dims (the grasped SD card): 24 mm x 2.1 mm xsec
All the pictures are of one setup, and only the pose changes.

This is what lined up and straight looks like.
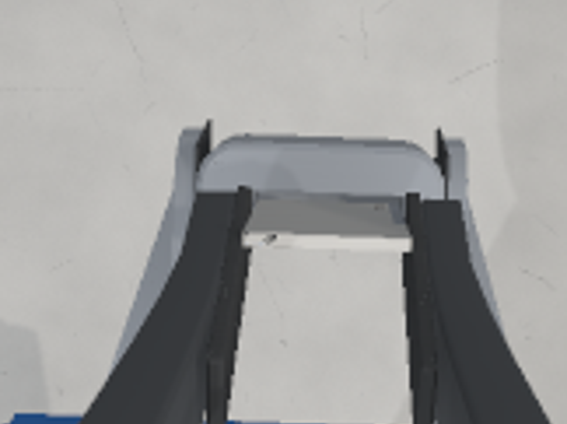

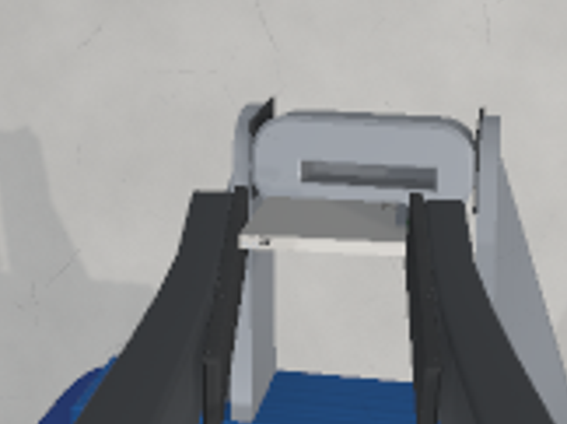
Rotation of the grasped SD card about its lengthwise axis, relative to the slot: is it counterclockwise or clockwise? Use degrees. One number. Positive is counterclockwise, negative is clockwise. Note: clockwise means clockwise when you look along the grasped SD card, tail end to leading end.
0

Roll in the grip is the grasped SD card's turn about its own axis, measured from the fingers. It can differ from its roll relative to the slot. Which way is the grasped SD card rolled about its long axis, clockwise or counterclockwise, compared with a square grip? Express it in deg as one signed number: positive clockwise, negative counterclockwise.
0

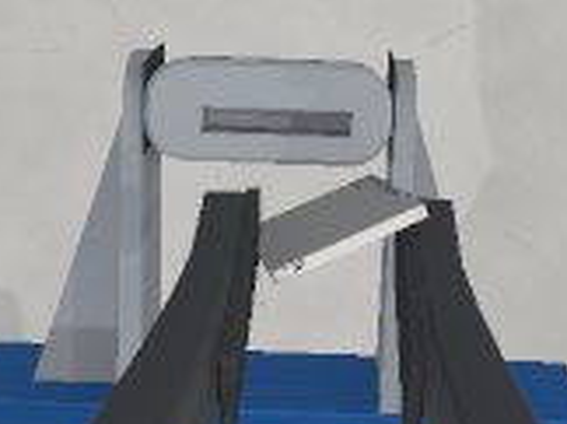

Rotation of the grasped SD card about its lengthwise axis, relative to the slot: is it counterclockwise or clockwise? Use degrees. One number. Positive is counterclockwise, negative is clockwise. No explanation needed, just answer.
24

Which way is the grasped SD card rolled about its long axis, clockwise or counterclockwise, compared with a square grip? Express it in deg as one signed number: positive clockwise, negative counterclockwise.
-24

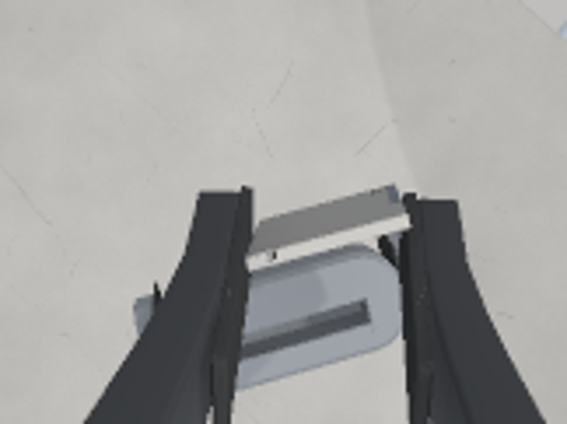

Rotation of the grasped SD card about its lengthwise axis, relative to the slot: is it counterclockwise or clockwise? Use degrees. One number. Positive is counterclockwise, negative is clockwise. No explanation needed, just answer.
1

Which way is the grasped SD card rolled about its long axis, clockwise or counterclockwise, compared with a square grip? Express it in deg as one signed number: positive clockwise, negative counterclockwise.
-17

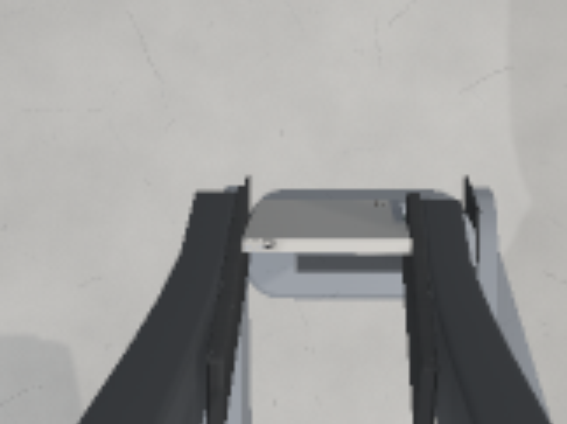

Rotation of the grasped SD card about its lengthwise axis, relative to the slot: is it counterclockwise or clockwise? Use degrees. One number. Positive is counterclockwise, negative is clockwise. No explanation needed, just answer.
0

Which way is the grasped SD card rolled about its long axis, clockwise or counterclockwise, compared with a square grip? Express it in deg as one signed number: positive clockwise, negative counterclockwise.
-2
